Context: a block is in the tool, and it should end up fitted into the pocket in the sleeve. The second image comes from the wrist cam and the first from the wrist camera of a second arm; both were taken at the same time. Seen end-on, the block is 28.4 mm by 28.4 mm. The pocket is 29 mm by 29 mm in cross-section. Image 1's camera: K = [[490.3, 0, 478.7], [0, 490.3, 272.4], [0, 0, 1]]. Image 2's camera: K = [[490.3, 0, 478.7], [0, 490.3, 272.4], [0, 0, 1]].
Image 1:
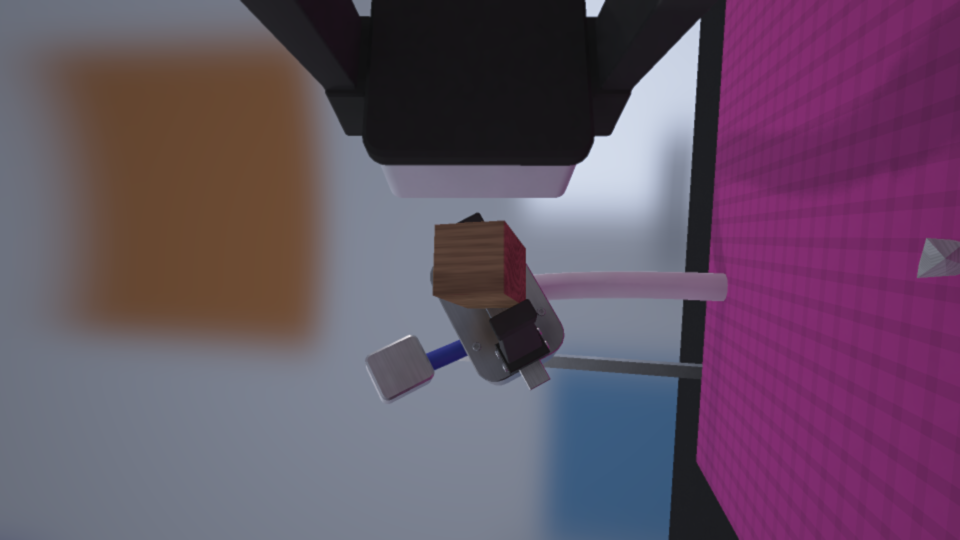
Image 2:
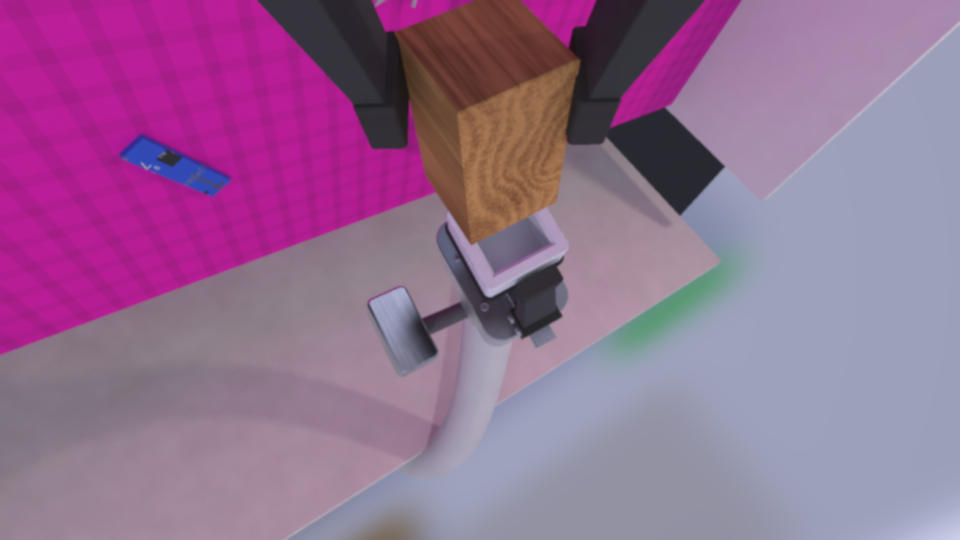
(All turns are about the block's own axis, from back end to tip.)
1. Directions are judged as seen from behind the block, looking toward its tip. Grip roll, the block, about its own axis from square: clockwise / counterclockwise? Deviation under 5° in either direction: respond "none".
Counterclockwise
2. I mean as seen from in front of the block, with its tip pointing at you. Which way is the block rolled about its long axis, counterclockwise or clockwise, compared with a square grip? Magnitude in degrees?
29° clockwise
